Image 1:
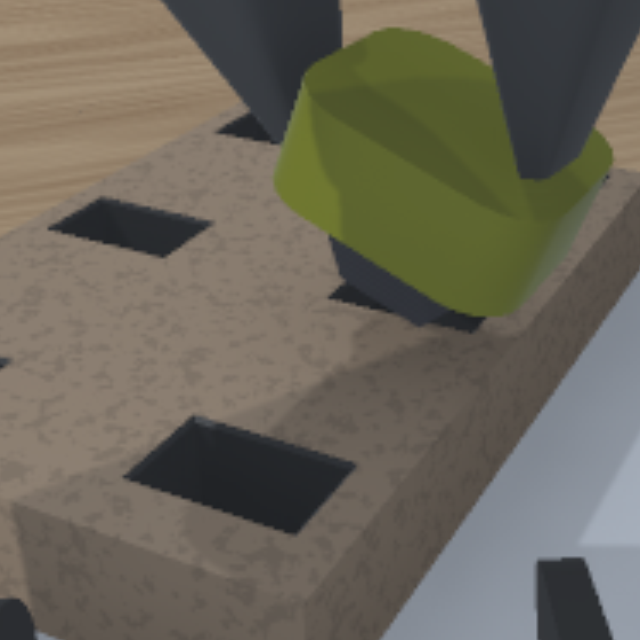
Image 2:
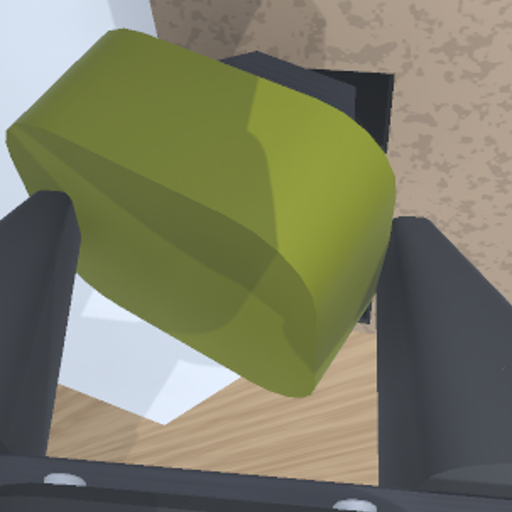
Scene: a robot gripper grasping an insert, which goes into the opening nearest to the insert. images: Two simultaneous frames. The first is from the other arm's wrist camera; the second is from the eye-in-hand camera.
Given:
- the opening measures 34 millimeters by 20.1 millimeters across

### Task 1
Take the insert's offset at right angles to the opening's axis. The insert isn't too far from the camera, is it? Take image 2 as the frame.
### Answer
No, it isn't.
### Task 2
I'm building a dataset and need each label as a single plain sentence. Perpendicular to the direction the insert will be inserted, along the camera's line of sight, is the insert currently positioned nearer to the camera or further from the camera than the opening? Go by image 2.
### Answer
It is positioned nearer to the camera.
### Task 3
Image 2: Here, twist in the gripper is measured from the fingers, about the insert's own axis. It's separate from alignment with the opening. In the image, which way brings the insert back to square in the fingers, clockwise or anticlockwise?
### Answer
clockwise
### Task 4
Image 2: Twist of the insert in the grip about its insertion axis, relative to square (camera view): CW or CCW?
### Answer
CCW
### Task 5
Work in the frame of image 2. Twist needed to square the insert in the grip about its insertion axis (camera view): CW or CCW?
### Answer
CW
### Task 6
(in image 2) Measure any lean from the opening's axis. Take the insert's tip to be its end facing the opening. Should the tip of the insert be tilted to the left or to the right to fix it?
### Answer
The tip should be tilted to the left.
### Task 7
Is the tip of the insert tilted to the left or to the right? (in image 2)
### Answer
The tip is tilted to the right.
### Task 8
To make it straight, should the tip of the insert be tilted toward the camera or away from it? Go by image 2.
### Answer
The tip should be tilted 4° away from the camera.
